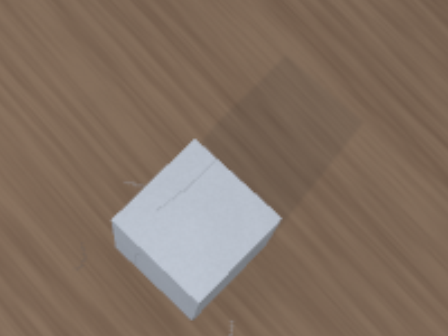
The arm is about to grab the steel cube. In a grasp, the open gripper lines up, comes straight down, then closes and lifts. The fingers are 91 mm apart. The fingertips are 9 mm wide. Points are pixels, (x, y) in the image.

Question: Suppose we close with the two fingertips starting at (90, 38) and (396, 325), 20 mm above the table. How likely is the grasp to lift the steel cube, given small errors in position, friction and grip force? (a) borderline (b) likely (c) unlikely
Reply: a
